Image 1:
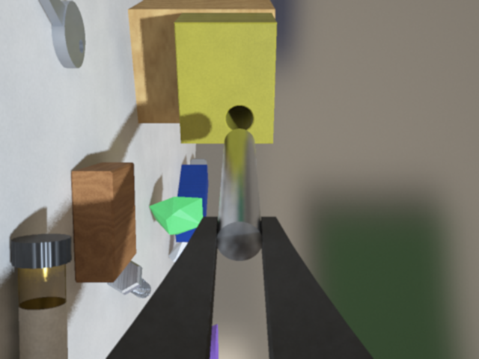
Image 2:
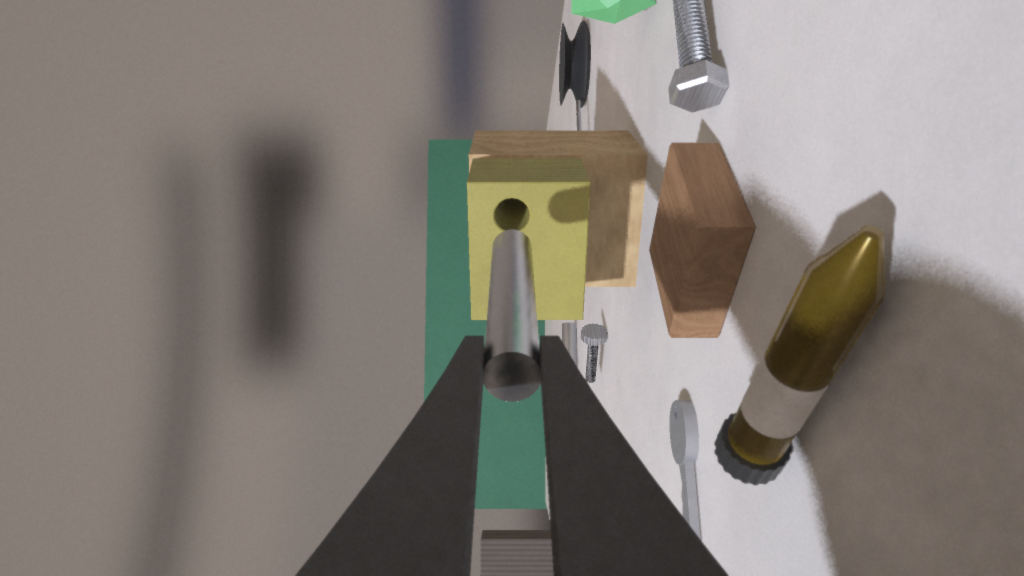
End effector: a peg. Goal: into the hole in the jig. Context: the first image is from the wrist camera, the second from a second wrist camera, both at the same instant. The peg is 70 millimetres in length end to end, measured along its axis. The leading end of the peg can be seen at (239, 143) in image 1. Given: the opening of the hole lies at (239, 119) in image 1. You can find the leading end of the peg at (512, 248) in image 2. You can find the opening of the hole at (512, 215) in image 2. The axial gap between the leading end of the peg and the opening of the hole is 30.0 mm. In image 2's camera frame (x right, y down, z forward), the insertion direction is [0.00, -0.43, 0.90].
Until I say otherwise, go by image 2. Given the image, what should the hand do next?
It's lined up and straight, so slide it straight in.
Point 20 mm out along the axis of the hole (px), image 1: (239, 134)
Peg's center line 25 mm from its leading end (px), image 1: (239, 169)
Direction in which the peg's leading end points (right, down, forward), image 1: [0.00, -0.43, 0.90]
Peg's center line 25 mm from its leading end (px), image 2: (512, 282)
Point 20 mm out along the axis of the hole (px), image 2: (511, 236)
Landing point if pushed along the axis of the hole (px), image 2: (512, 216)
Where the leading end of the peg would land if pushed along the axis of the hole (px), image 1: (239, 118)
